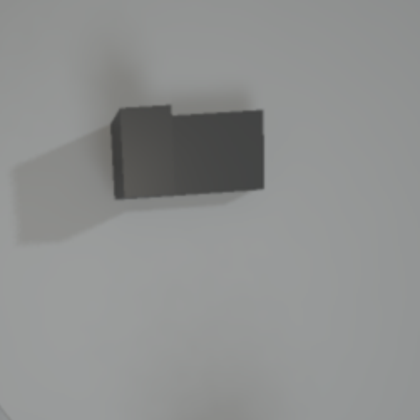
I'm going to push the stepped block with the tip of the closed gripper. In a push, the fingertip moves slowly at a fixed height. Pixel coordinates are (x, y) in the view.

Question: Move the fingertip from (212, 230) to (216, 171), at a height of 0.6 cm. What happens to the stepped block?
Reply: It slides, and turns counterclockwise by about 20° (seen from above).

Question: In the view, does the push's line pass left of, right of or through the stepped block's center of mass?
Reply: Right of it

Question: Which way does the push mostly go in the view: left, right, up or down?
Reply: up
